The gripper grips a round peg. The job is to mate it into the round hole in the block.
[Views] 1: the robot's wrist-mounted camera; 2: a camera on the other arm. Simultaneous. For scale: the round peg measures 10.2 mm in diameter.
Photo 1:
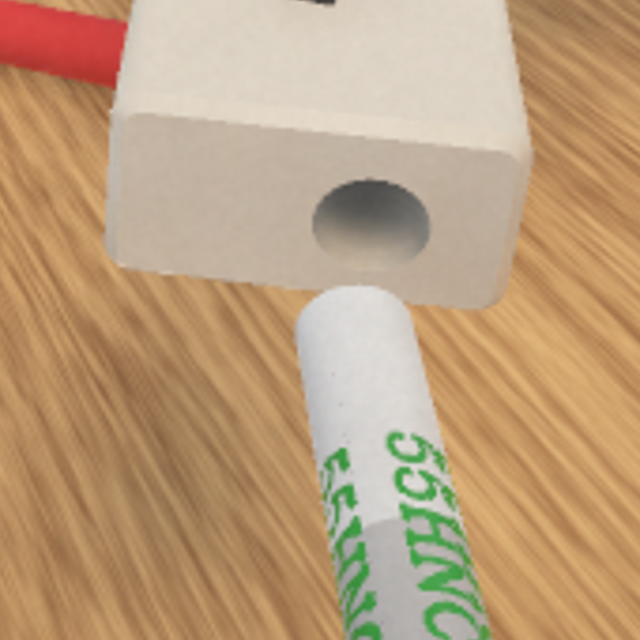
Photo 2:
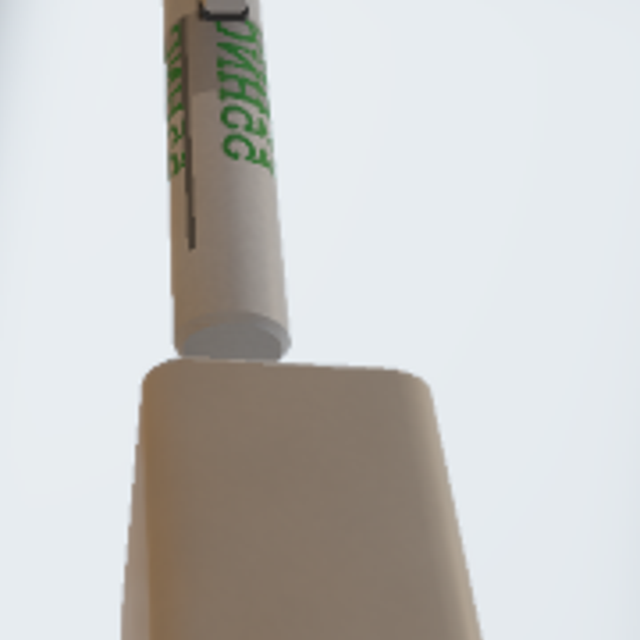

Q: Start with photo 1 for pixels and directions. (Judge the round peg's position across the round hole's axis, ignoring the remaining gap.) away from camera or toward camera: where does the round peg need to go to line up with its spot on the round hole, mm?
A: toward camera, 0.8 mm
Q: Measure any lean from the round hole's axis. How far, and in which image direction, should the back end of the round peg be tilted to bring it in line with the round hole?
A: 7° to the left
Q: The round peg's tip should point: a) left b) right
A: b
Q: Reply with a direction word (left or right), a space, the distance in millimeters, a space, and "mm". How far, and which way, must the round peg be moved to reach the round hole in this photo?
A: right 2.0 mm
